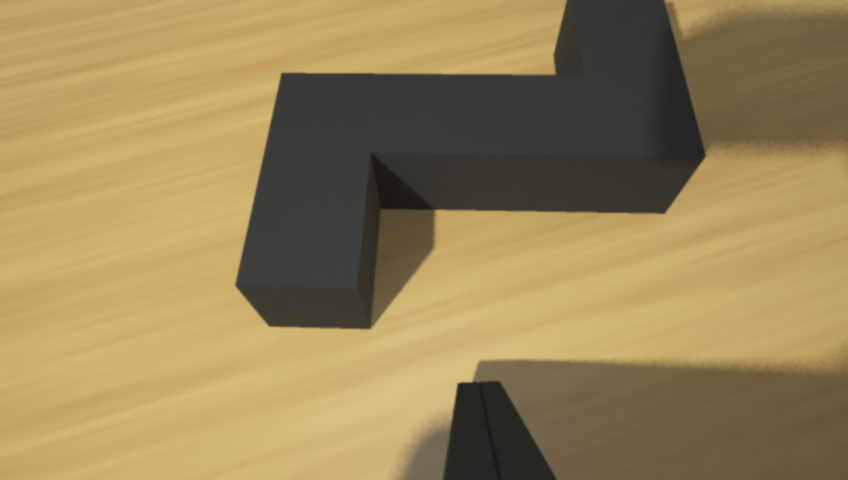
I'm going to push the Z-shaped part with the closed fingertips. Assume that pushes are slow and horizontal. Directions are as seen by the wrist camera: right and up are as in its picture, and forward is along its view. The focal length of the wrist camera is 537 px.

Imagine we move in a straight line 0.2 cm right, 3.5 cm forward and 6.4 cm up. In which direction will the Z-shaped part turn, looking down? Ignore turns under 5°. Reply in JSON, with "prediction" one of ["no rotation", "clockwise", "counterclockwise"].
{"prediction": "no rotation"}
